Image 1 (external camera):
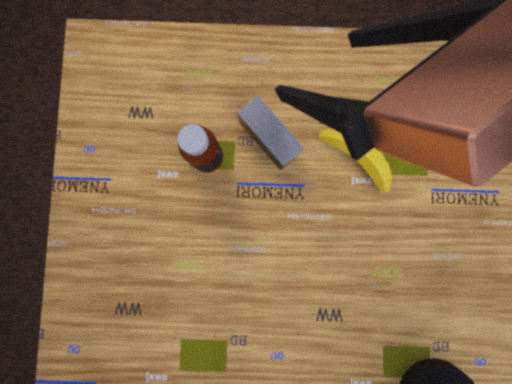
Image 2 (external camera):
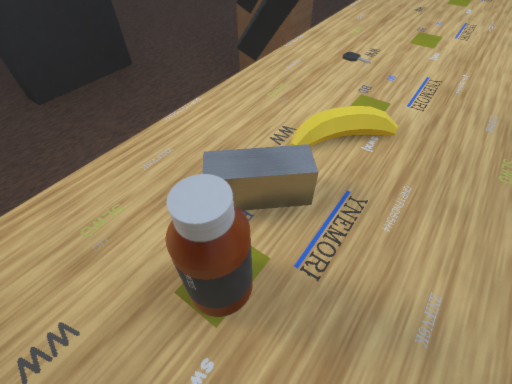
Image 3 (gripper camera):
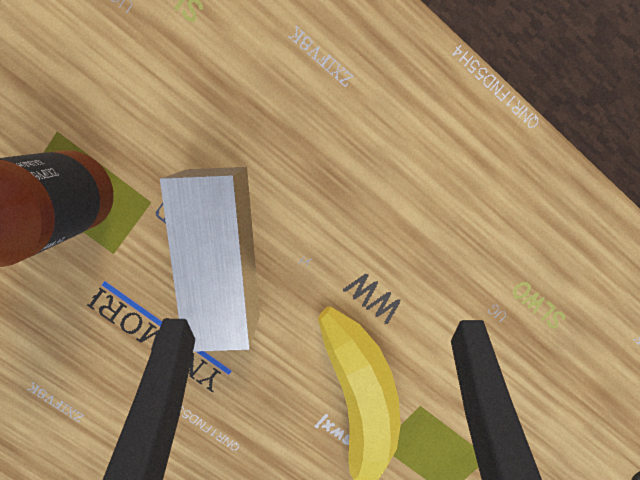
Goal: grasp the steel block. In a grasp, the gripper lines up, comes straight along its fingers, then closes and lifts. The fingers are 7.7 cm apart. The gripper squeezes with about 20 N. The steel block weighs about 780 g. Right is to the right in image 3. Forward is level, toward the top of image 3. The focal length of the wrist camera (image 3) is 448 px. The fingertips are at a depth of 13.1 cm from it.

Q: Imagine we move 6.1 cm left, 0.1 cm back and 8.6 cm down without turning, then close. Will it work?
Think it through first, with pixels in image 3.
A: Open fingertips: [115, 248] and [276, 249]
Their height above the table: 2.6 cm
Way in: clear.
The fingers overlap it by 1.9 cm from their tips.
Width at the pads: 3.1 cm
Once gripped, the pads press on it head-on.
Weight: about 780 g
Center of mass: [216, 256]
The pads can hold that.
Answer: Yes.
